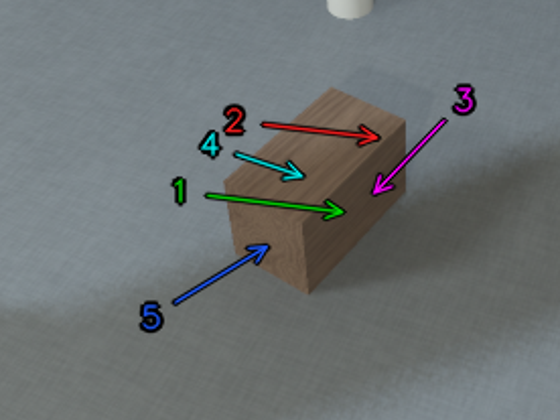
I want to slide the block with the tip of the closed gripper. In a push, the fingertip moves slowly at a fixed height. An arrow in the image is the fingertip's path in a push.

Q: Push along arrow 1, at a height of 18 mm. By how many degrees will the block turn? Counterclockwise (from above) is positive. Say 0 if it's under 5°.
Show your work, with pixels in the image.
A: The push goes from (207, 195) to (342, 212).
In the image, it goes mostly right.
The center of mass is at (320, 186). Projected to the push's height, it's at (320, 192).
The push's line passes below the center of mass.
Pushing right, below the center of mass, turns it counterclockwise.
Answer: 54
